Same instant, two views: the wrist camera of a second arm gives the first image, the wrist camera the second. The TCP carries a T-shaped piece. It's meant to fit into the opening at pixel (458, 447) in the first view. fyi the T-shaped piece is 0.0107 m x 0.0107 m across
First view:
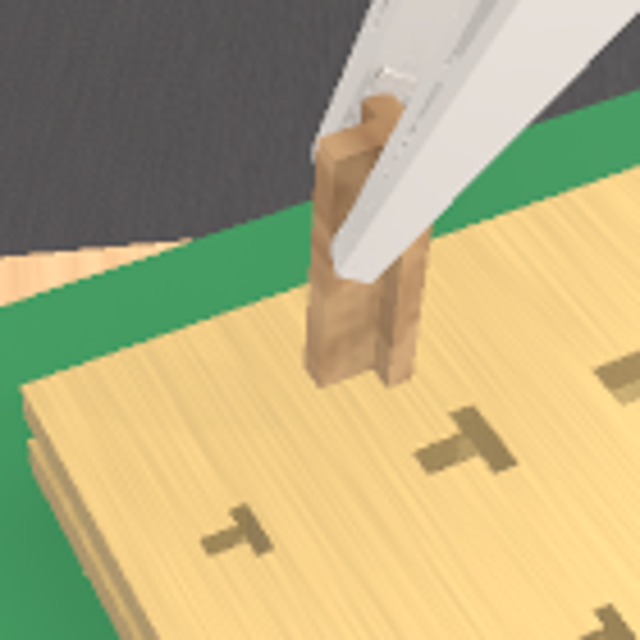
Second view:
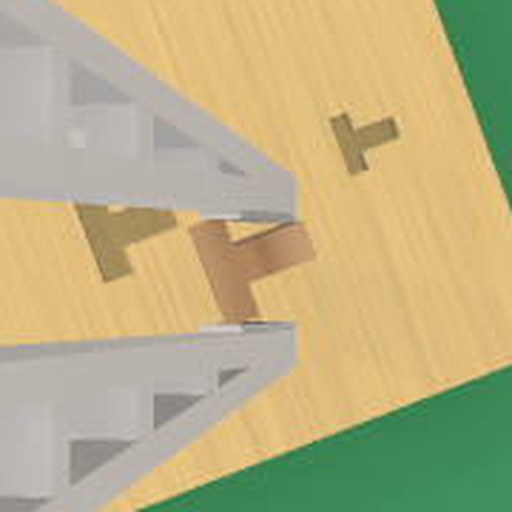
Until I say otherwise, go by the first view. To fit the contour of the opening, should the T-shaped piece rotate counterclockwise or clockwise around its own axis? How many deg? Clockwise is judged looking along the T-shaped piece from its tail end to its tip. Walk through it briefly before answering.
Across its tip, its midline runs from (311, 378) to (389, 349)
Matched to the opening, that would run from (311, 378) to (389, 349)
So it's rolled about 0°
Answer: 0°
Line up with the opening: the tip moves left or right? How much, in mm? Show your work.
Tip at (350, 363), opening at (458, 447)
Gap along the axis ≈ 13.2 mm
Pushed straight in, it lands at (344, 433)
Its miss has a component of 114.4 px left
Scale that way ≈ 8.01 px/mm
Offset = 114.4 / 8.01 = 14.3 mm
Answer: 14.3 mm right
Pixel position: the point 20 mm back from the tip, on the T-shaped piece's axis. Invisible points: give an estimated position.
(361, 244)
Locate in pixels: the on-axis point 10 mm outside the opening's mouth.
(467, 395)
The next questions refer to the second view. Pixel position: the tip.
(246, 254)
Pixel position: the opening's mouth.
(130, 225)
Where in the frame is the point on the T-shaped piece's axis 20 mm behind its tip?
(253, 256)
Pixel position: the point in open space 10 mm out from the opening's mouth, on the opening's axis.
(128, 225)
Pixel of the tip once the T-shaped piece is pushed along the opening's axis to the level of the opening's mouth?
(242, 253)
